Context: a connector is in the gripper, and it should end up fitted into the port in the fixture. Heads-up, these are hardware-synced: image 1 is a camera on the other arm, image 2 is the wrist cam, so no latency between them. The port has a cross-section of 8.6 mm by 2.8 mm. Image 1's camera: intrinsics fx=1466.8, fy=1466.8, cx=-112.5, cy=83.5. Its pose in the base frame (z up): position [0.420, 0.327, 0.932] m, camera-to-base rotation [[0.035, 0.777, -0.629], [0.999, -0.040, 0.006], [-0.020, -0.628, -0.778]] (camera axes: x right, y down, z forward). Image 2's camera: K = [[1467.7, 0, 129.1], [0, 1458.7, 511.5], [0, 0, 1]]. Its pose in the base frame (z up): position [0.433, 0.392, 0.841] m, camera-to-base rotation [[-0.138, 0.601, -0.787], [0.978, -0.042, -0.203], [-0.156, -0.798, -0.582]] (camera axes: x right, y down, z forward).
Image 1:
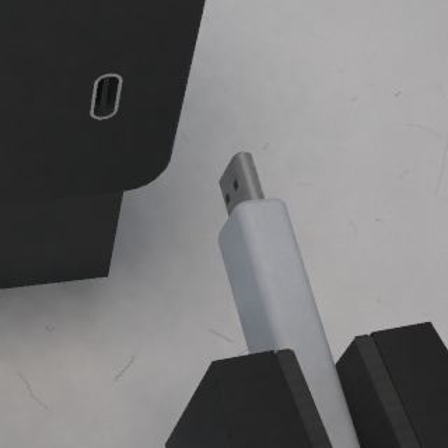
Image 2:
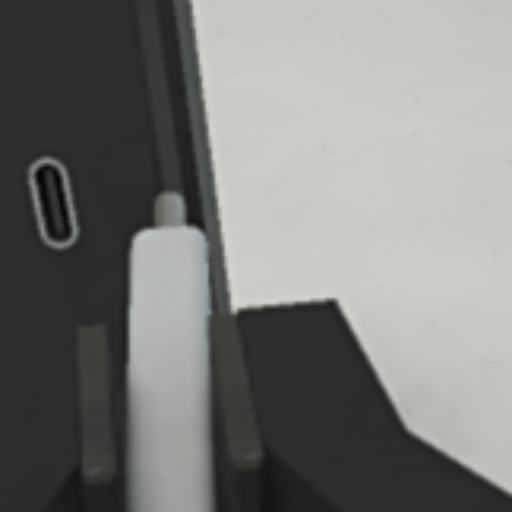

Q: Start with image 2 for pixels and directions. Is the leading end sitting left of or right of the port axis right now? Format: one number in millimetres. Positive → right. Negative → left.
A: 11
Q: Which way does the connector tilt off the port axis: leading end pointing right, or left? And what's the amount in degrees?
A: 3° left
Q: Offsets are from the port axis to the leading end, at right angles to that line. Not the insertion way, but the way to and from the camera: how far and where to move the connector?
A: 6 mm farther from the camera
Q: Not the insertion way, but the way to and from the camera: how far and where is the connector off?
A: 6 mm too close to the camera
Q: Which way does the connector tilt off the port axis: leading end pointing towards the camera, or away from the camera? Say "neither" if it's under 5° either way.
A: Towards
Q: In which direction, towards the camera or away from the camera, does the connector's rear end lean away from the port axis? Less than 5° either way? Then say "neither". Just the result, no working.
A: Away
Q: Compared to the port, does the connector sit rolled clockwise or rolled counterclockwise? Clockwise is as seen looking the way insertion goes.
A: Clockwise
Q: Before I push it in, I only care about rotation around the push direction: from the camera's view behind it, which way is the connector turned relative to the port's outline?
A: Clockwise
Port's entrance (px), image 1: (106, 96)
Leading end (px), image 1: (234, 167)
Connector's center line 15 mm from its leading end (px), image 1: (267, 279)
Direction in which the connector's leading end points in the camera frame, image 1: [-0.14, -0.85, 0.51]
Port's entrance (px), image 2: (53, 203)
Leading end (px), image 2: (172, 231)
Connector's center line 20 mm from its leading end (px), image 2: (173, 374)
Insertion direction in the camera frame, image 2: [0.05, -0.60, 0.80]
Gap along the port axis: 15 mm
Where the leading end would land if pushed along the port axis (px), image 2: (176, 163)
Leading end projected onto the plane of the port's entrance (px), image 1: (203, 73)
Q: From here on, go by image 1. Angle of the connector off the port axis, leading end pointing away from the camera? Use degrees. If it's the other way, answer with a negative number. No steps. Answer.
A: -8
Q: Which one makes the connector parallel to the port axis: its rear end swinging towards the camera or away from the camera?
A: Towards
